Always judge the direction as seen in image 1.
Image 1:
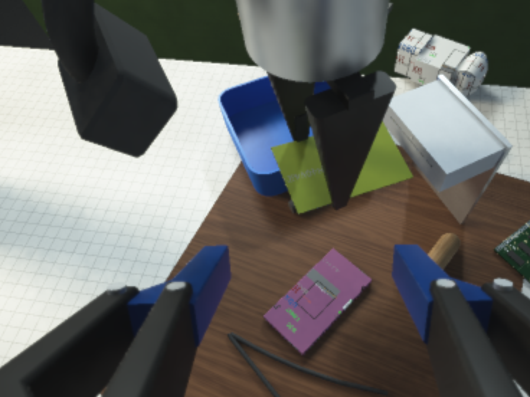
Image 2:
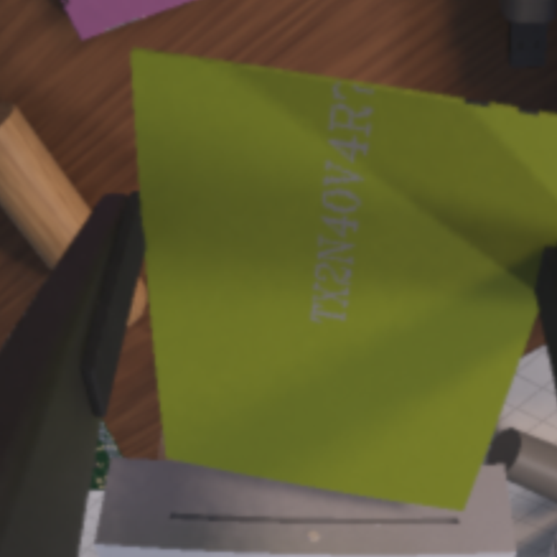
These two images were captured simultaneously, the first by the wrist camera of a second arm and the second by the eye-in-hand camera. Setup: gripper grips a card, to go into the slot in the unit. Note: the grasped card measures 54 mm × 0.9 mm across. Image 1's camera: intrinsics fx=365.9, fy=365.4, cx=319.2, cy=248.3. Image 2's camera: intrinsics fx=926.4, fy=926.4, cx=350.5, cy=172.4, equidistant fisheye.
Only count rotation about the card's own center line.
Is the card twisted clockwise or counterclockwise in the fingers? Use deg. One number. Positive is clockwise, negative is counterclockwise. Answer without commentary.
9

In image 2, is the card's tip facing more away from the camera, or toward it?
away

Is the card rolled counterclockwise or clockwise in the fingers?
clockwise
